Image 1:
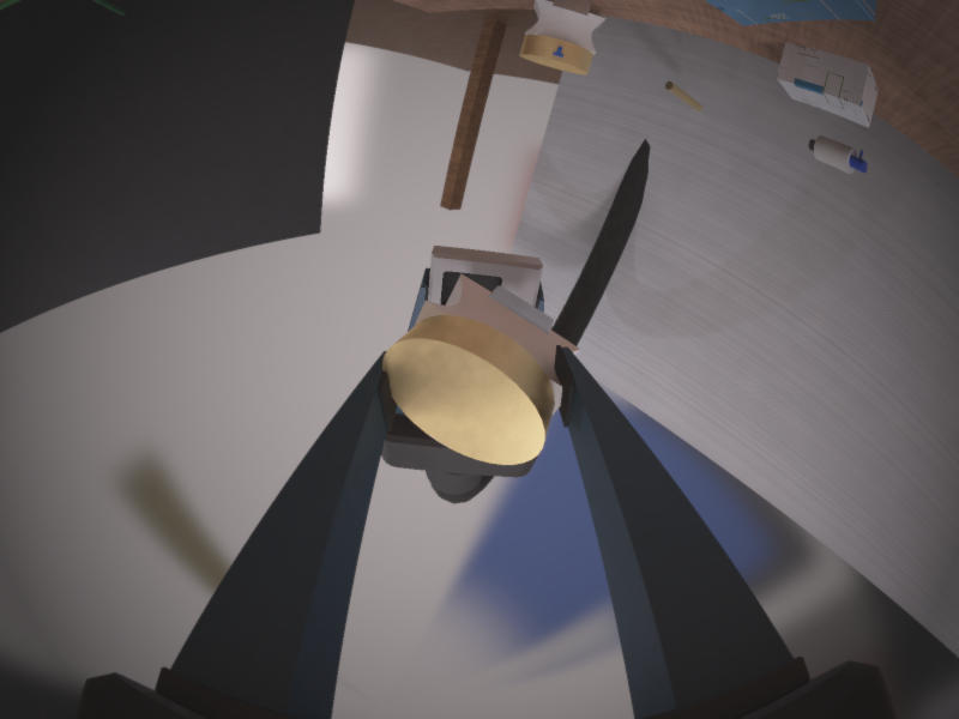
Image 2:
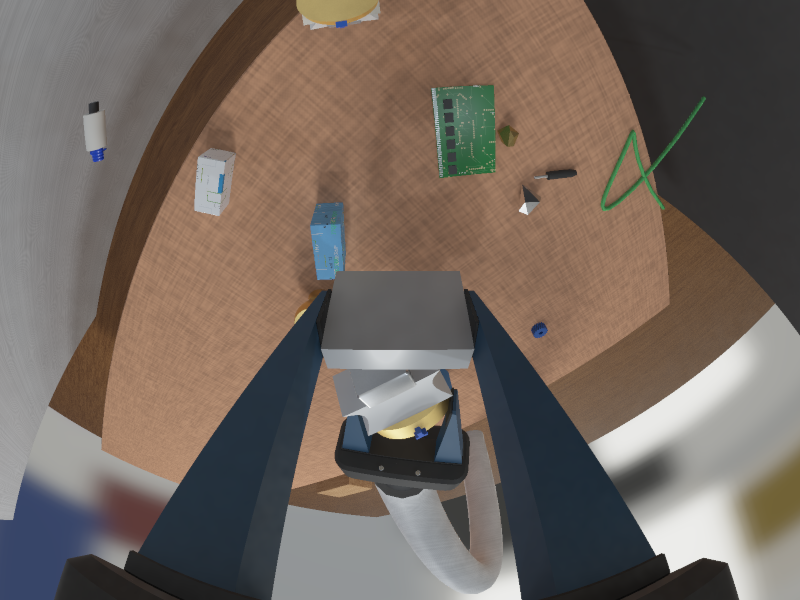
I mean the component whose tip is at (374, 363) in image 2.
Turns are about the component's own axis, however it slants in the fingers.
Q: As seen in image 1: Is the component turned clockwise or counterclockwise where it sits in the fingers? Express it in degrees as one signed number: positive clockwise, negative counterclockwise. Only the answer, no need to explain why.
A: 28

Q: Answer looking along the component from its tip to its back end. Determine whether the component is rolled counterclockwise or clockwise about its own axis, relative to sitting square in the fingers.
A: counterclockwise

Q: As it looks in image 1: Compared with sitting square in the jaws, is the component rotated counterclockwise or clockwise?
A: clockwise
